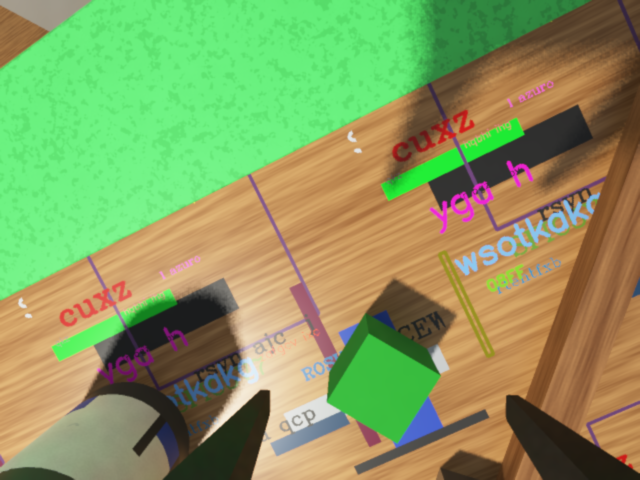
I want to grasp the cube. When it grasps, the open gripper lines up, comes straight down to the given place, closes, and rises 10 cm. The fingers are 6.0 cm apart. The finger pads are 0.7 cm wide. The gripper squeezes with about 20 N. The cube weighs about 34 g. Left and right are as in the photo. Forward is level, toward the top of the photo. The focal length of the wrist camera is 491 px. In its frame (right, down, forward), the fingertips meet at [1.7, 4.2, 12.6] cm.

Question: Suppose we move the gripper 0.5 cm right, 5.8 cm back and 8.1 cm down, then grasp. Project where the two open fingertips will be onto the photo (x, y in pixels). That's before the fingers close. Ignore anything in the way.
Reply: [310, 449] and [449, 452]

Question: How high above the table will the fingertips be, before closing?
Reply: 2.2 cm

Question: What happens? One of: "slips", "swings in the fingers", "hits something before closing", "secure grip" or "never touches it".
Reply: never touches it

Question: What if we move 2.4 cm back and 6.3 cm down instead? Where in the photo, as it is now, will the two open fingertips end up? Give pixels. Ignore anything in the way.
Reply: [295, 391] and [450, 394]
